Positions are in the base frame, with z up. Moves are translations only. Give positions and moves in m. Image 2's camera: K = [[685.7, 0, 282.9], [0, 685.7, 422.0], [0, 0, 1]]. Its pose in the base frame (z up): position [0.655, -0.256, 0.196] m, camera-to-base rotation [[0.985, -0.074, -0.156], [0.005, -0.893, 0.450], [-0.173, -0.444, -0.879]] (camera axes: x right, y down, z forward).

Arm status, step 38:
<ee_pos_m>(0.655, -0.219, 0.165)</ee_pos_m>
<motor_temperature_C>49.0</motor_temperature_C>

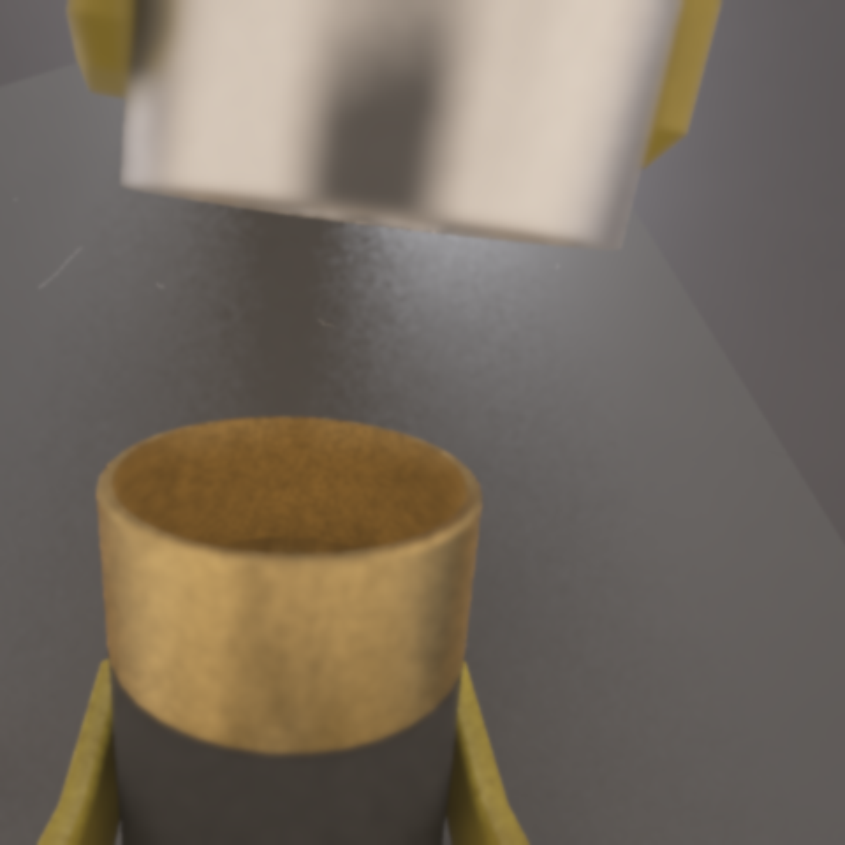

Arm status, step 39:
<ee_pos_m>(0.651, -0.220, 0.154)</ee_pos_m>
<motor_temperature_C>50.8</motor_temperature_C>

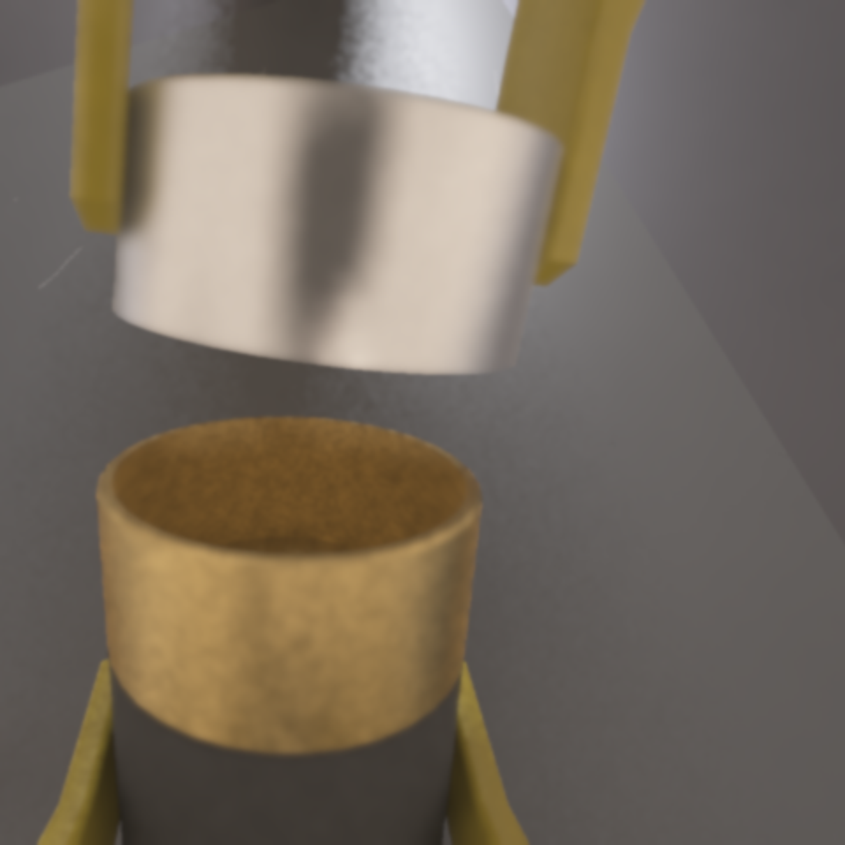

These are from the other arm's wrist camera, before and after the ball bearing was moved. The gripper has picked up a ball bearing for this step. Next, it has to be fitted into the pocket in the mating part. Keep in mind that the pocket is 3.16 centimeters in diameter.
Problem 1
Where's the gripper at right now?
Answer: (0.651, -0.220, 0.154)
